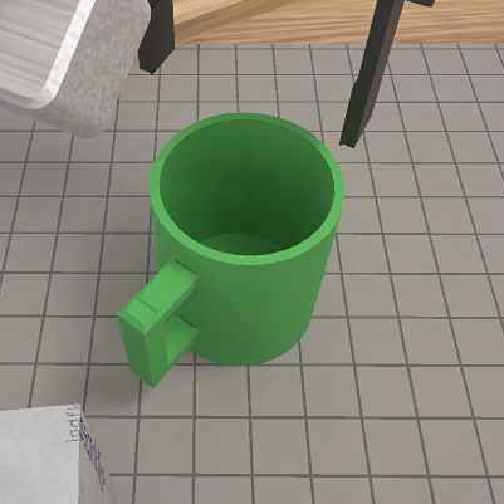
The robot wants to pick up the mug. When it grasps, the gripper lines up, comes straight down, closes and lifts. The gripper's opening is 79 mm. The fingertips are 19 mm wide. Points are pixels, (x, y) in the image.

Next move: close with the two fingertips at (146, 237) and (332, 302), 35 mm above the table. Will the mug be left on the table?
No.
